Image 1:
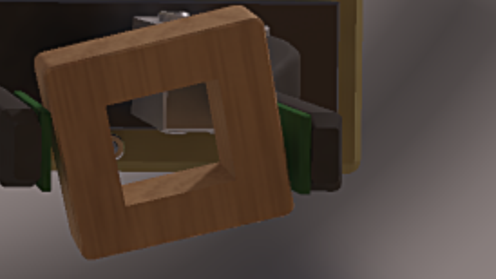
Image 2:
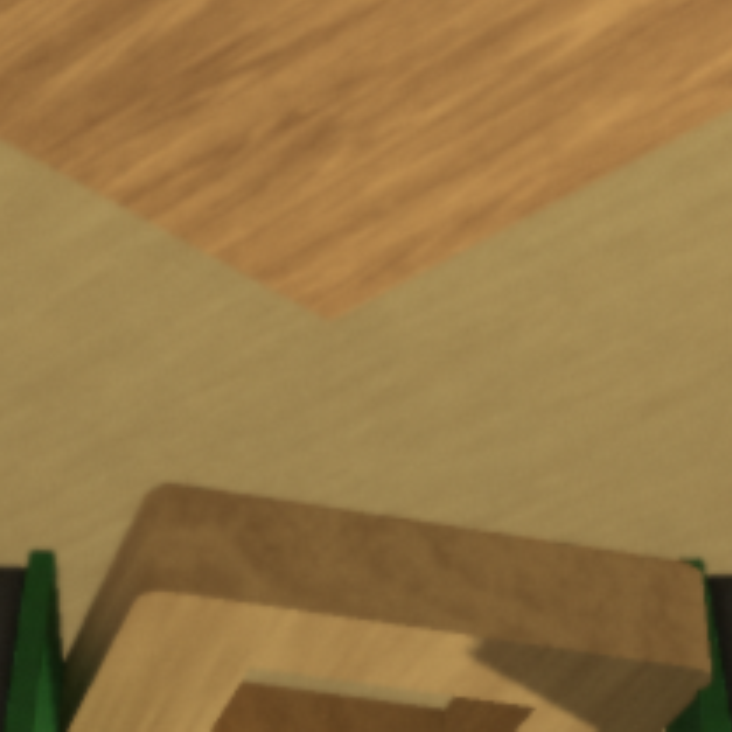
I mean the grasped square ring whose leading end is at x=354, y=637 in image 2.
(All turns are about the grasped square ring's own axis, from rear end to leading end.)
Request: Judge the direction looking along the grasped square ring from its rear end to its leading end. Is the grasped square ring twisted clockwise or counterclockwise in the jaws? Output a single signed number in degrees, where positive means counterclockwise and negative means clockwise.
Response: -15.0
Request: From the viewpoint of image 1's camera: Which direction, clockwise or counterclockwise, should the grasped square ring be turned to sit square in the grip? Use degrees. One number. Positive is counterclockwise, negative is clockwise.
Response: -15.0
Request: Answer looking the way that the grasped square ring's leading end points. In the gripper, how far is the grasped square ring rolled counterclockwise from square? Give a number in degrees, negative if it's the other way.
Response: -15.0
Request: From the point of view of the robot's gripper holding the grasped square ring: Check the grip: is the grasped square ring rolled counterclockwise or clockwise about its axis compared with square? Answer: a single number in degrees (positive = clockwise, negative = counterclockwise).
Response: 15.0
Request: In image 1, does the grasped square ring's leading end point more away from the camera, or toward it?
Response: Toward
